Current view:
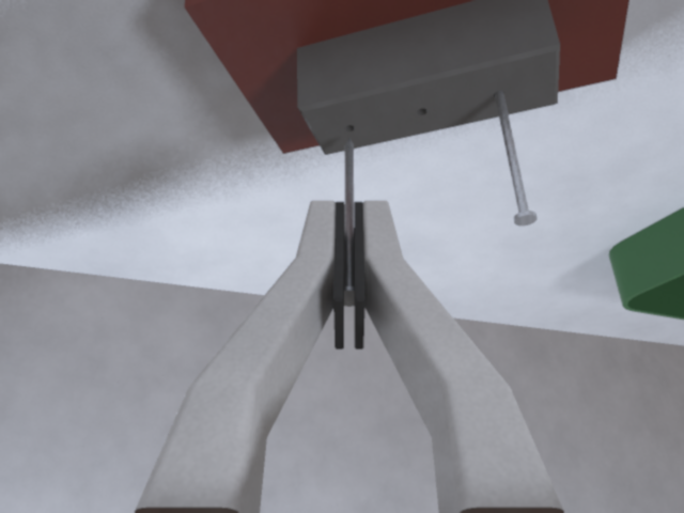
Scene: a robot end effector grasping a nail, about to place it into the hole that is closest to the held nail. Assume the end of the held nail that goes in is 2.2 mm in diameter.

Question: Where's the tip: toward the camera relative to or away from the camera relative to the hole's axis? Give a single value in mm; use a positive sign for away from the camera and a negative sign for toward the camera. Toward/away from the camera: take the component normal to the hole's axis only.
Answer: 0.5
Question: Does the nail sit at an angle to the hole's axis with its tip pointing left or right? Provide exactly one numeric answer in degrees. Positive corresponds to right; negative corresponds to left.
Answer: 2.0
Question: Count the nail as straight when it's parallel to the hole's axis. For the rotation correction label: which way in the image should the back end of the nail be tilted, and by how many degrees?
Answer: Right, 2.0°
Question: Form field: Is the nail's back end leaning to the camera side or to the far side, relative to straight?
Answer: The back end leans 17.9° to the camera side.
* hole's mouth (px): (349, 128)
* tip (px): (349, 137)
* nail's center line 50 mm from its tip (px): (349, 290)
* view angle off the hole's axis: 51.5°
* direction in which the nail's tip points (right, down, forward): [0.00, -0.72, 0.69]
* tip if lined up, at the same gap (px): (350, 136)
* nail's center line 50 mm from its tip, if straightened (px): (361, 328)
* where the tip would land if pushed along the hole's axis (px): (348, 129)
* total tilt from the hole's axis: 18.0°
